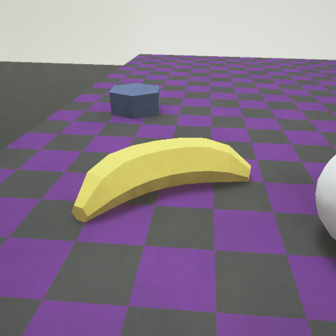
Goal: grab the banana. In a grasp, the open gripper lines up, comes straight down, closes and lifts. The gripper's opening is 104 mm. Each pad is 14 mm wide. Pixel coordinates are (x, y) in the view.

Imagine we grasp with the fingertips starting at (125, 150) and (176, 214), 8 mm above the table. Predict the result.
It's held firmly, and lifts cleanly.
